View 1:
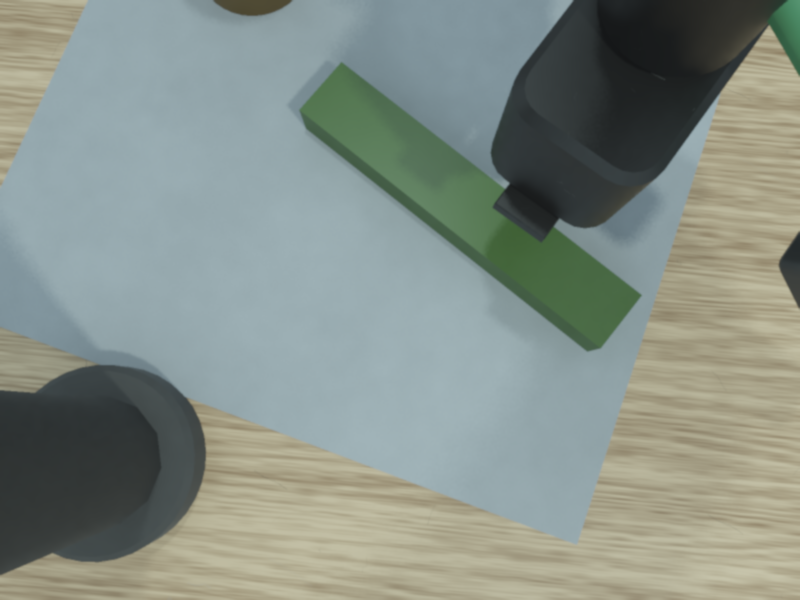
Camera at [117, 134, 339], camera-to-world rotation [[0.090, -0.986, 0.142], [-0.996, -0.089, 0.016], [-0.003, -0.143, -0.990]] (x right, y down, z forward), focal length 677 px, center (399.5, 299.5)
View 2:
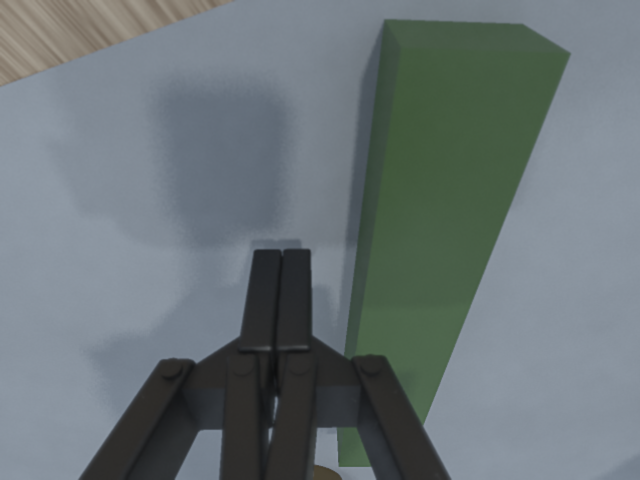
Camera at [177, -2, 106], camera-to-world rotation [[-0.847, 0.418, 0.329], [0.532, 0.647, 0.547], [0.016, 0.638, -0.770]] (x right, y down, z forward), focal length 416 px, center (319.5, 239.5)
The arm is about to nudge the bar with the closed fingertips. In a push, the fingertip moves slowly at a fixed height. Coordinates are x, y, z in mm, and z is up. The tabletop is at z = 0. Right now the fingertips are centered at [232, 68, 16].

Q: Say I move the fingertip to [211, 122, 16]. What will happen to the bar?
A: It slides along with almost no turn.

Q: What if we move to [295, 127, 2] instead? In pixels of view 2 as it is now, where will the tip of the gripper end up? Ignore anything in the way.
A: [248, 386]

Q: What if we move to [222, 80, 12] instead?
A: [333, 277]
